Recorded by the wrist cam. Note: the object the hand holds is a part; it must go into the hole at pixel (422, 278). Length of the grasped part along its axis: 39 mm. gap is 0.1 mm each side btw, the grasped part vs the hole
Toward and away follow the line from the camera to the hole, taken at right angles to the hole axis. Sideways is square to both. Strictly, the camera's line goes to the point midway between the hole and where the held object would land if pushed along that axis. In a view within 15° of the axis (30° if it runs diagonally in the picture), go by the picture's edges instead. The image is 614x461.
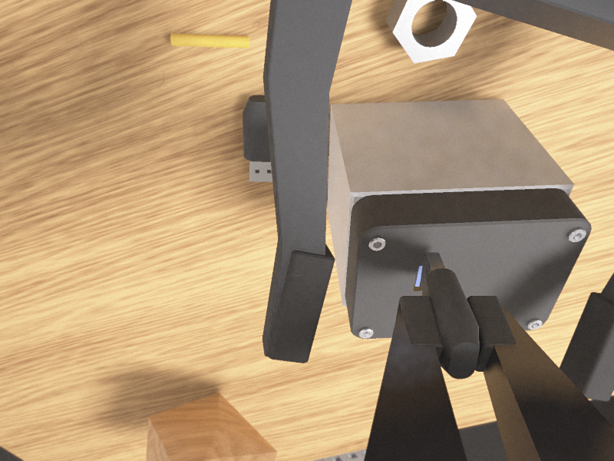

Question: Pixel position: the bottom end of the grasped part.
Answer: [429, 268]

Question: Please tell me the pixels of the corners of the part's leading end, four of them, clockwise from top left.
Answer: [424, 252], [439, 252], [434, 284], [419, 284]

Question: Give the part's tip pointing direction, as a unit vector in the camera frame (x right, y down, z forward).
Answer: [0.01, -0.50, 0.86]

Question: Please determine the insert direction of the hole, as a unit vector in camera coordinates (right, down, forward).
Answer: [-0.06, -0.65, 0.76]

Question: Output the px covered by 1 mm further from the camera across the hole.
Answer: 2.1

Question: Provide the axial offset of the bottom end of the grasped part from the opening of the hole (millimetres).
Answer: 4 mm

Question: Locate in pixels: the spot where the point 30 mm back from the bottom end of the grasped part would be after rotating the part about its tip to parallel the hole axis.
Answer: [458, 349]

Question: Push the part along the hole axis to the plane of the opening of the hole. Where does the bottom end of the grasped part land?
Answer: [426, 260]

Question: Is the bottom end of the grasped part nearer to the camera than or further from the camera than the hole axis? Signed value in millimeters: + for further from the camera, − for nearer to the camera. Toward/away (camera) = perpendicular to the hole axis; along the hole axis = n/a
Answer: -8

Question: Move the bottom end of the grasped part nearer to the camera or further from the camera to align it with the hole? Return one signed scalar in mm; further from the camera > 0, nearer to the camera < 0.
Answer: 8

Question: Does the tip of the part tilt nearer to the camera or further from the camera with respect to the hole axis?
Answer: further

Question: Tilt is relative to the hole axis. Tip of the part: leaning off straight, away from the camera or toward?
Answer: Away
